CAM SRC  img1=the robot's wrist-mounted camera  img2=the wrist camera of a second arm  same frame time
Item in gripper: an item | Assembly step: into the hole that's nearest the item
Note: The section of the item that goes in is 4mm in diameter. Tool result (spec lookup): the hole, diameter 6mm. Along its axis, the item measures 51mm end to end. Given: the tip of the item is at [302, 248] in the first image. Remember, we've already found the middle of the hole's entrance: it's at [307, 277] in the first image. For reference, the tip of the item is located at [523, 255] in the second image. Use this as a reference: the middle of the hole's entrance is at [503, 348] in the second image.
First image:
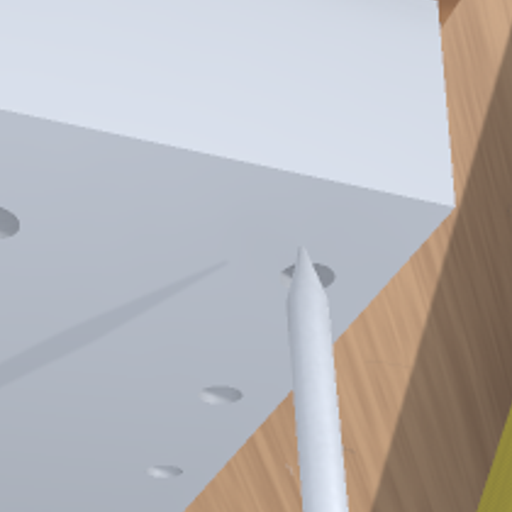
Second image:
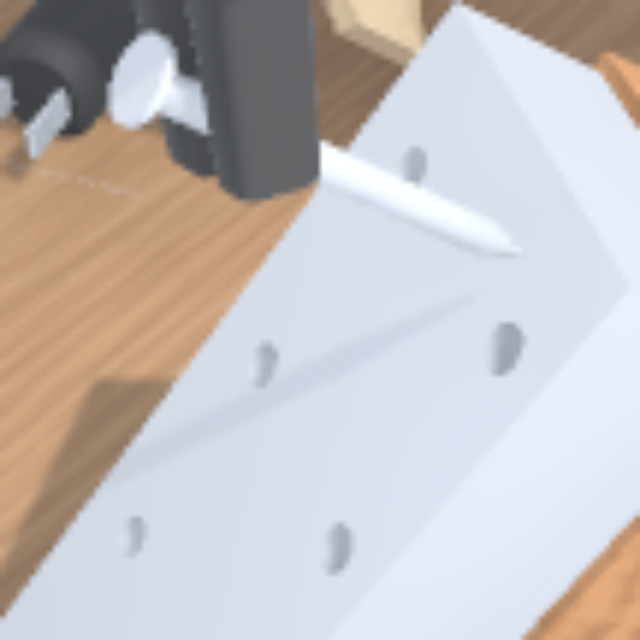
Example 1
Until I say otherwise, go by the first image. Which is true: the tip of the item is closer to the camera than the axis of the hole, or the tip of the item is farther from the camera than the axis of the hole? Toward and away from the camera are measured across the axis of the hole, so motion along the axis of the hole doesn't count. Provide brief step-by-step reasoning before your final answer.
The first image: tip at [302, 248], hole at [307, 277]
The second image: tip at [523, 255], hole at [503, 348]
Let g be the gap along the axis, d the offset away from the first image's camera, and s the offset to the right in the first image
s ≈ -0.4 mm
In the first image it looks -2.8 mm out along the axis: 0.86 g + 0.5 d = -2.8
In the second image it looks -10.0 mm across the axis (down is positive): 0.99 d + 0.13 s = -10.0
Solving: g = 2.6 mm, d = -10.0 mm
Final answer: closer
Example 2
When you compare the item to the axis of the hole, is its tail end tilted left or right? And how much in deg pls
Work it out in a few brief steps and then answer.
Tip at [302, 248]
20 mm back along its center line: [319, 438]
If it were straight, that would be at [308, 441]
The difference has a component of 10.5 px right
At about 11.05 px/mm, that's 10.5 / 11.05 = 1.0 mm
Its tail end leans asin(1.0 / 20) = 3° that way, so its tip points left
Final answer: right, 3°
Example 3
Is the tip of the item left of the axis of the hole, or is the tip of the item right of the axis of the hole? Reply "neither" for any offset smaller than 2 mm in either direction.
neither
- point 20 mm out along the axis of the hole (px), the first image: [313, 452]
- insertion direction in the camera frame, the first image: [-0.03, -0.96, 0.29]
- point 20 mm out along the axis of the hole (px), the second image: [359, 296]
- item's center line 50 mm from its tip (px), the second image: [142, 80]
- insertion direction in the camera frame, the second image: [0.77, 0.23, 0.59]
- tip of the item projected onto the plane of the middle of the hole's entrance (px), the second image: [541, 263]
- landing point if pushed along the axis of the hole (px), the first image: [301, 224]
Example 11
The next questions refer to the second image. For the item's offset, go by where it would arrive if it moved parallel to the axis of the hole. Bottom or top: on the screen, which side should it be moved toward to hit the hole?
bottom
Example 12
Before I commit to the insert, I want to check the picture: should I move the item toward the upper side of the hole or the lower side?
Move it toward the lower side in the picture.
